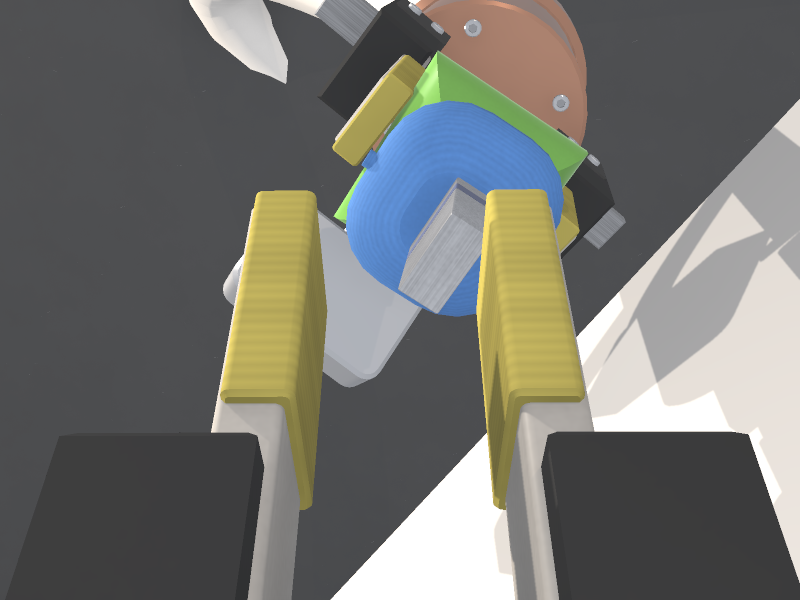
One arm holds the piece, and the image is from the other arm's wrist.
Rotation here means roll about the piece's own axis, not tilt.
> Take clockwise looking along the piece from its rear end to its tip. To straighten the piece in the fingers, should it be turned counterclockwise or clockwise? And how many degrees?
Counterclockwise, 6 degrees
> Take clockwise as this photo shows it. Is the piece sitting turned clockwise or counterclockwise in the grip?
Counterclockwise
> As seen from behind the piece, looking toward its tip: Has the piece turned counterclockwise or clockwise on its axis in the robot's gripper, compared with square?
Clockwise
